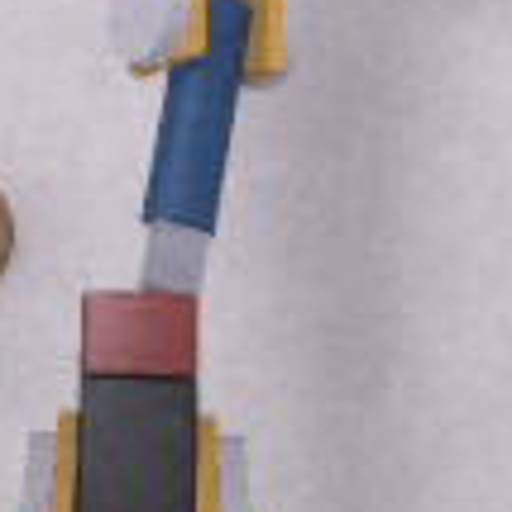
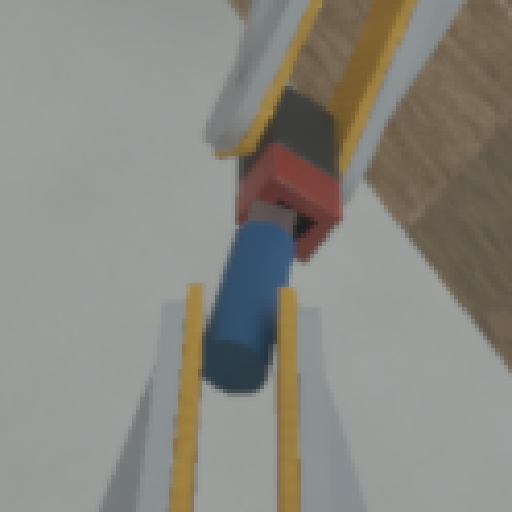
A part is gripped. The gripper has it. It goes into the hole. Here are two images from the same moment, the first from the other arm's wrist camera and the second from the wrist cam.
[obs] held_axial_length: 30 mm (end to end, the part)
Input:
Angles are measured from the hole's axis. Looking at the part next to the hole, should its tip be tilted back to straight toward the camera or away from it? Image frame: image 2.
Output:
Its tip should be tilted back toward the camera.
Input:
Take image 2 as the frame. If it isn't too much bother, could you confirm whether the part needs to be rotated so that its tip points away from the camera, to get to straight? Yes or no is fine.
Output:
No
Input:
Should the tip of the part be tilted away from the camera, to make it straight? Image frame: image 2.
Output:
No
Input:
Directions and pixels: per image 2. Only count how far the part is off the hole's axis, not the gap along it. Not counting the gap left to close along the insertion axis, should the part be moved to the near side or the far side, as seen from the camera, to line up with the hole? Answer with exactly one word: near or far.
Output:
far
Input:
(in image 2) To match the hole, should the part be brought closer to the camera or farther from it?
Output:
Farther
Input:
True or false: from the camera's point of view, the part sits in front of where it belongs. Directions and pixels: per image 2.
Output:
True
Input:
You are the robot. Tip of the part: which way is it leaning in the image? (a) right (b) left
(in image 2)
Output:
a
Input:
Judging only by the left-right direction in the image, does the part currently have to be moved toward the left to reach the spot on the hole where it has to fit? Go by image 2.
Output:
No
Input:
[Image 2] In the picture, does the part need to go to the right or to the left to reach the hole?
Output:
It needs to go to the right.
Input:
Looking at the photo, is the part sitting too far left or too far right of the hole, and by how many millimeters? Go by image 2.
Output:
Too far left, 2 mm
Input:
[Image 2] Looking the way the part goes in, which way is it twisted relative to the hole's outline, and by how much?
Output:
Counterclockwise, 20°
